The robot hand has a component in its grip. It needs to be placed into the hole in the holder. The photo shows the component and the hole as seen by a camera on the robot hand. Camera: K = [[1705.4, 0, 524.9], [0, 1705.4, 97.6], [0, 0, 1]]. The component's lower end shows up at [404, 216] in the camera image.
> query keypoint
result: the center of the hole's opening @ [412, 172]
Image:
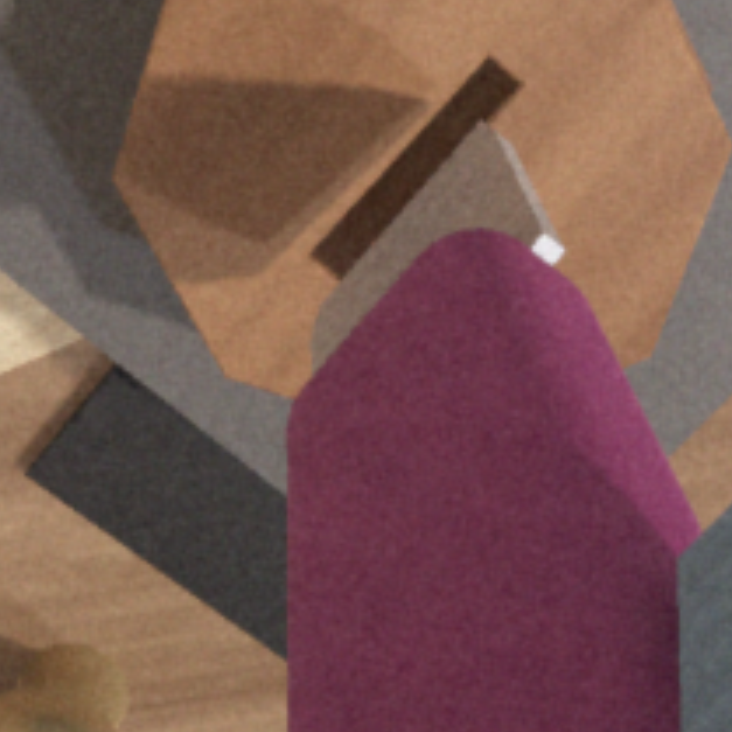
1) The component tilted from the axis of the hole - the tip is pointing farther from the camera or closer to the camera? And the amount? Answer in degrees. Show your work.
Tip at [404, 216]
50 mm back along its center line: [458, 453]
If it were straight, that would be at [336, 474]
The difference has a component of 45.8 px closer to the camera
At about 14.6 px/mm, that's 45.8 / 14.6 = 3.1 mm
Its tail end leans asin(3.1 / 50) = 4° that way, so its tip points farther from the camera
=> 4 degrees farther

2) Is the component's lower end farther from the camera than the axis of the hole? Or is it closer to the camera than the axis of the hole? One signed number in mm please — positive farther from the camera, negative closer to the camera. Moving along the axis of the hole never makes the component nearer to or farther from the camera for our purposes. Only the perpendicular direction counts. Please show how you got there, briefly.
Tip at [404, 216], hole at [412, 172]
Gap along the axis ≈ 8.0 mm
Pushed straight in, it lands at [411, 189]
Its miss has a component of 16.3 px farther from the camera
Scale that way ≈ 10.01 px/mm
Offset = 16.3 / 10.01 = 1.6 mm
=> 1.6

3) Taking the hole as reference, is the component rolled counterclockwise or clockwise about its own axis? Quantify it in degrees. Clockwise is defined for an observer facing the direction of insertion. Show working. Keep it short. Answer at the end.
Across its tip, its midline runs from [323, 308] to [485, 123]
Matched to the hole, that would run from [323, 308] to [485, 123]
So it's rolled about 0°
=> 0 degrees

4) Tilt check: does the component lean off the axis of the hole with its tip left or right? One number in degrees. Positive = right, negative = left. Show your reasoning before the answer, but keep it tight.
Tip at [404, 216]
50 mm back along its center line: [458, 453]
If it were straight, that would be at [336, 474]
The difference has a component of 112.7 px right
At about 16.01 px/mm, that's 112.7 / 16.01 = 7.0 mm
Its tail end leans asin(7.0 / 50) = 8° that way, so its tip points left
=> -8
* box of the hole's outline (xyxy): [306, 56, 520, 284]
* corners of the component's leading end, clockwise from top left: [481, 119], [489, 126], [327, 311], [319, 305]
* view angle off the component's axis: 18 degrees
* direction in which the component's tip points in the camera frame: [-0.14, -0.23, 0.96]
